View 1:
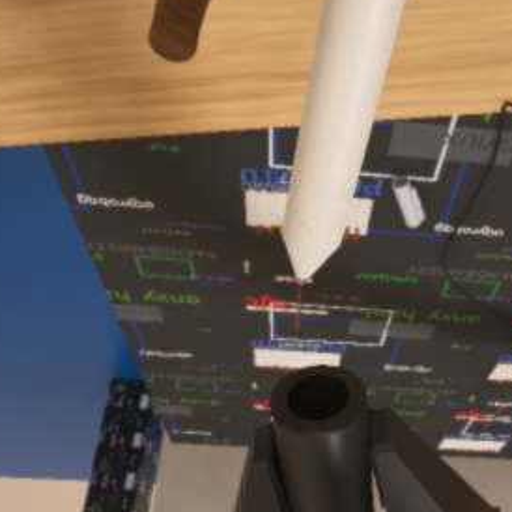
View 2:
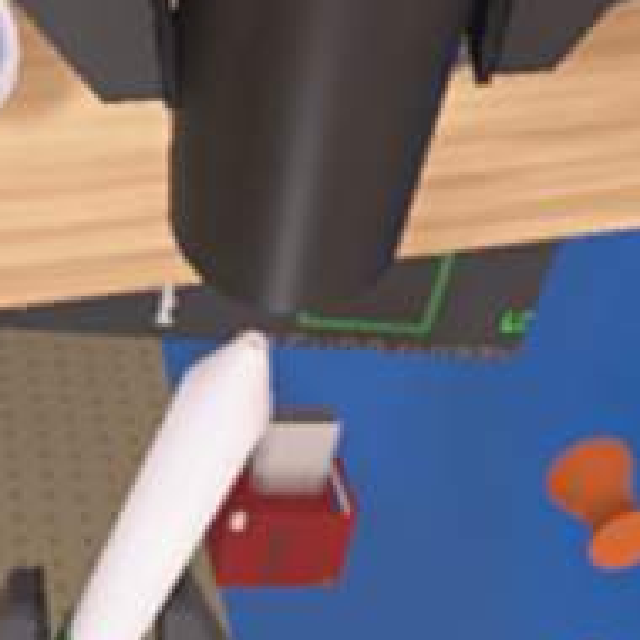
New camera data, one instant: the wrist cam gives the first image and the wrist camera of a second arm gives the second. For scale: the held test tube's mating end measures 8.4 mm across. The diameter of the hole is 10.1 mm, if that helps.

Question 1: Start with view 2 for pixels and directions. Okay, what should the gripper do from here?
Tilt the held test tube's tail end 13.9° right and 9.6° away from the camera, pivoting on its tip. Shift the held test tube 1 mm right and 5 mm towards the camera. Then guide it straight in.
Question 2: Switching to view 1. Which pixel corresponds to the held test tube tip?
(302, 274)
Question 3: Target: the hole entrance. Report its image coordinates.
(317, 396)
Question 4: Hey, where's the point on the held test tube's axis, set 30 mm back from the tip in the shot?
(345, 83)
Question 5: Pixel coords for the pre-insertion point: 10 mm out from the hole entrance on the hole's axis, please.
(311, 350)
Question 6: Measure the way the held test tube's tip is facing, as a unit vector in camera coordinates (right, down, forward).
[-0.22, 0.70, 0.68]
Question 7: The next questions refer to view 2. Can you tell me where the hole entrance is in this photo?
(285, 217)
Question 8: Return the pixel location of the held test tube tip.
(256, 342)
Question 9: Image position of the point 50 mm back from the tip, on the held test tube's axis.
(112, 618)
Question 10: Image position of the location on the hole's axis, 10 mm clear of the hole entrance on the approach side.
(270, 310)
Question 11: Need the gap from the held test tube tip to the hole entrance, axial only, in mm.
21 mm
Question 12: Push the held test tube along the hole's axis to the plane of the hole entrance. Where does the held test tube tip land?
(283, 160)
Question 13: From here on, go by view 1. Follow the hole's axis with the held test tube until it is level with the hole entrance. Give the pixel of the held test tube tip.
(316, 376)
